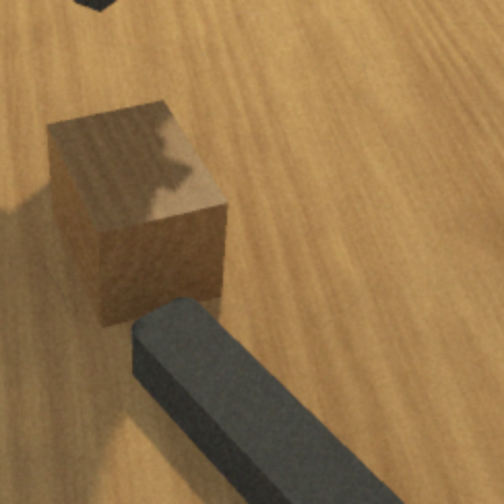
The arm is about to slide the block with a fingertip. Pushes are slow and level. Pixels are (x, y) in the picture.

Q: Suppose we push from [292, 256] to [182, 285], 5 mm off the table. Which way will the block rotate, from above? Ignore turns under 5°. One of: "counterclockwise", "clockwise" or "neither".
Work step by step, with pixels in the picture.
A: In the picture, it goes mostly left.
The center of mass is at [133, 210]. Projected to the push's height, it's at [134, 245].
The push's line passes below the center of mass.
Pushing left, below the center of mass, turns it clockwise.
Answer: clockwise
